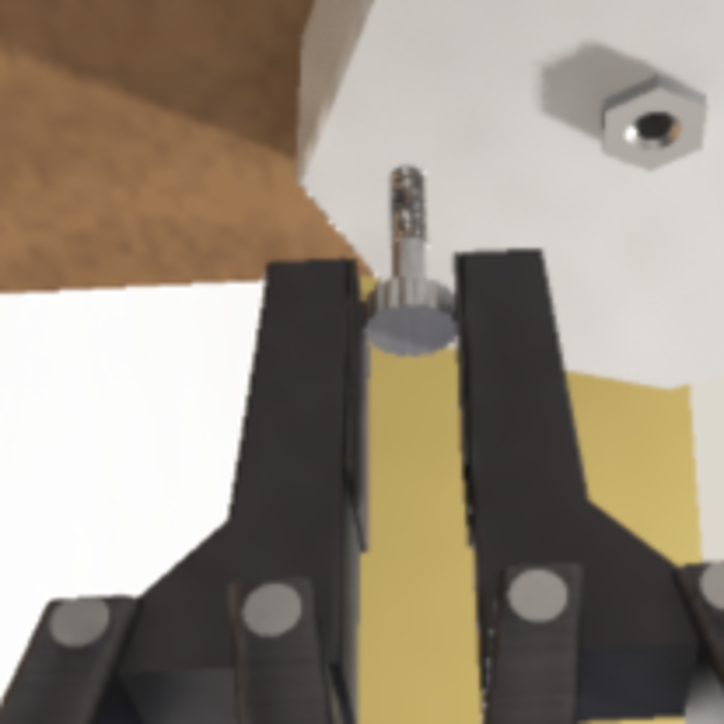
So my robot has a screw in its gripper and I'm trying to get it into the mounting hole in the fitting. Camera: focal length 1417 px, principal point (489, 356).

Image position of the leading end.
(407, 176)
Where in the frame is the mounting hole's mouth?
(654, 131)
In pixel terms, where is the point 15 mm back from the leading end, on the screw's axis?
(410, 288)
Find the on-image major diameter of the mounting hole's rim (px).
40
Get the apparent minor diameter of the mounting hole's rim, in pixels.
28
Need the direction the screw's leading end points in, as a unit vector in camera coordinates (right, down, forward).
[-0.05, -0.84, 0.55]
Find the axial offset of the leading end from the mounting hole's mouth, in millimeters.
6
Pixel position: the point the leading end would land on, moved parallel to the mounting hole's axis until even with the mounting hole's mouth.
(407, 139)
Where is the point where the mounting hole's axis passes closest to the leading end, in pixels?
(660, 167)
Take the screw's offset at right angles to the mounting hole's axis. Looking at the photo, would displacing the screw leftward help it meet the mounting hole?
No
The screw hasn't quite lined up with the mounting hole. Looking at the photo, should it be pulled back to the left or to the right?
It should be pulled back to the right.
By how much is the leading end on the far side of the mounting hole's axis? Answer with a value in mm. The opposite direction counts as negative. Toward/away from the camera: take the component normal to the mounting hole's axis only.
-2
